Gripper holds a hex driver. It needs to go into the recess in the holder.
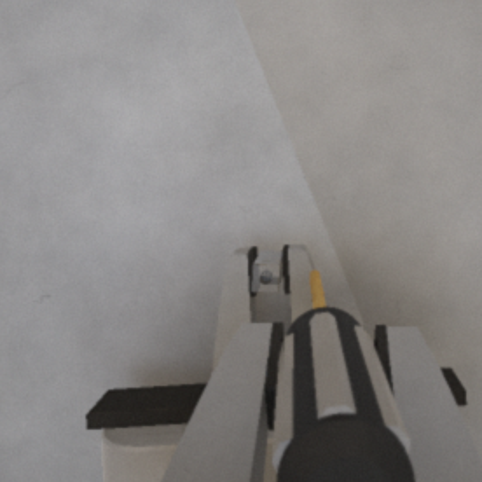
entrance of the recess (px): [265, 278]
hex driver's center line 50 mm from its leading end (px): [322, 324]
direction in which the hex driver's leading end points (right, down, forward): [-0.04, -0.02, 1.00]
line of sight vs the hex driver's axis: 13.9 degrees

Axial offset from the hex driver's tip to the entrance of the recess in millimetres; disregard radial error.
Unclear from nearly end-on: roughly 0 to 15 mm. A look from the side would settle it.
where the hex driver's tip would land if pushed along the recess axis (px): [314, 274]

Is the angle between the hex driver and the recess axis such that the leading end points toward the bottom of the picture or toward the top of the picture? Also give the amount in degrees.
up, 0.4 degrees

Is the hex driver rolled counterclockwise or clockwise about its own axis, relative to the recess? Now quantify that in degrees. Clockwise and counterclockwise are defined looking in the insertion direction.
Can't tell exactly from this view: probably between 22.0 degrees clockwise and 15.0 degrees counterclockwise. I'd look again from closer, or from another side.

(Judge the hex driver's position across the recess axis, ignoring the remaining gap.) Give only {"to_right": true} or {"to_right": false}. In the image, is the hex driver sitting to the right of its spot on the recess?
{"to_right": true}

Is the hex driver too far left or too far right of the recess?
right

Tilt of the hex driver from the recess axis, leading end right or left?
left

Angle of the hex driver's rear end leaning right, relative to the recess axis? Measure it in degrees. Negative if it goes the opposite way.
+2.3
